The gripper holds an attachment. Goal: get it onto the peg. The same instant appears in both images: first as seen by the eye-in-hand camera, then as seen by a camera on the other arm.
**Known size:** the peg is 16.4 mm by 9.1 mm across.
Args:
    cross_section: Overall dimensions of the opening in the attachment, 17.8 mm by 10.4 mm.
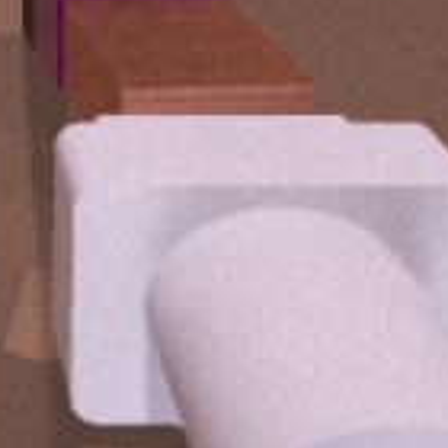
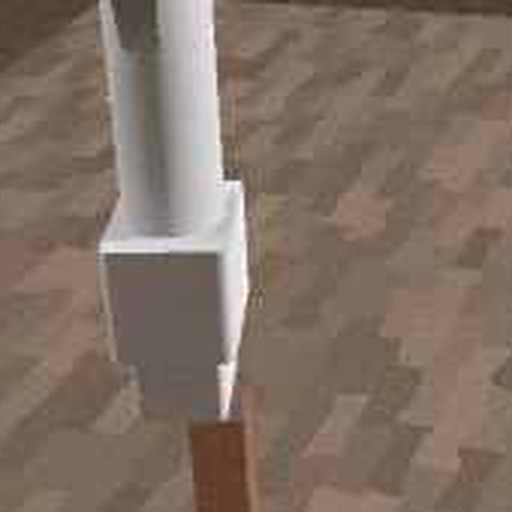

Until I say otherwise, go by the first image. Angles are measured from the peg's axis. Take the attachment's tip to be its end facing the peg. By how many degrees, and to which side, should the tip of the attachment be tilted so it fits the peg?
3° to the left
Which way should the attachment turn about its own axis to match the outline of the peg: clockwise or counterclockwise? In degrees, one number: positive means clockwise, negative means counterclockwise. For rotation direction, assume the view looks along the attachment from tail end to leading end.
-1
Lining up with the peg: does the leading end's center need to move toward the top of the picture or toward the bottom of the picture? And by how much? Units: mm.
4.9 mm up
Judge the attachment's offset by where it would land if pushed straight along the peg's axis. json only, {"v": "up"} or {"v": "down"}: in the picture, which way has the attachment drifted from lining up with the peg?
{"v": "down"}
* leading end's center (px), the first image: (217, 192)
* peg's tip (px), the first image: (216, 136)
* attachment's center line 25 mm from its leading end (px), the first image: (267, 286)
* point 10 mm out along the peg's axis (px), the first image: (241, 168)
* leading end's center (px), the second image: (189, 392)
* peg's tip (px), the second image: (219, 396)
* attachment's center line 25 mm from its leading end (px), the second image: (176, 244)
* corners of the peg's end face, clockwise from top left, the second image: (195, 372), (249, 371), (243, 421), (187, 422)
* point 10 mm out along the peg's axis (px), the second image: (214, 340)
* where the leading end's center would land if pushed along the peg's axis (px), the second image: (189, 396)
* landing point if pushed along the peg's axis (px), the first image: (215, 189)
